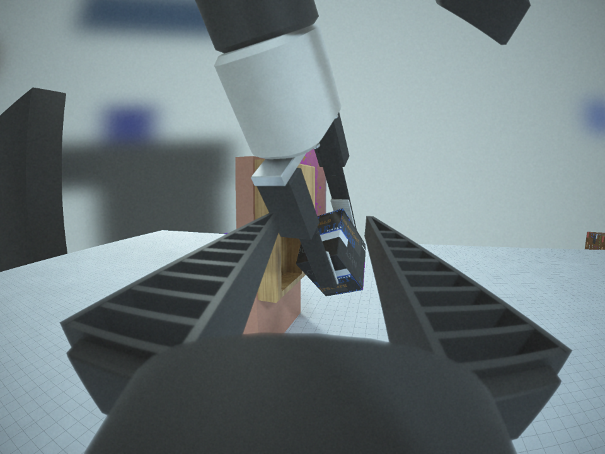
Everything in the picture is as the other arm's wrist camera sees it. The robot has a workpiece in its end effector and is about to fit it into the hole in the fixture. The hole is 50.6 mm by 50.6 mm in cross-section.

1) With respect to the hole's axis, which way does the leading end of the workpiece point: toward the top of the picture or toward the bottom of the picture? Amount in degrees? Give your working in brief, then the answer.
Leading end at [315, 258]
30 mm back along its center line: [348, 250]
If it were straight, that would be at [351, 260]
The difference has a component of 10.1 px toward the top of the picture
At about 1.25 px/mm, that's 10.1 / 1.25 = 8.1 mm
Its back end leans asin(8.1 / 30) = 16° that way, so its leading end points toward the bottom of the picture
So: down, 16 degrees

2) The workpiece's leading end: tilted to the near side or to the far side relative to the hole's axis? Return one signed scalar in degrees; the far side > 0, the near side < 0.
14

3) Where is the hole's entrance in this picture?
[292, 253]

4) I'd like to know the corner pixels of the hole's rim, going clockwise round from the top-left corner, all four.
[280, 227], [302, 219], [301, 273], [281, 291]

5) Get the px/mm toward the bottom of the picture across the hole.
1.2

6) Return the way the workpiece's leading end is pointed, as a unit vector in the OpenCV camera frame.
[-0.84, 0.25, 0.49]

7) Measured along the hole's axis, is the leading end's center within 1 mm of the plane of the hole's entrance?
no

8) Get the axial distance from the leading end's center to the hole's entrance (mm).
19.6 mm

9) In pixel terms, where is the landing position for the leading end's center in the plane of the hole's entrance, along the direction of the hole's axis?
[293, 256]
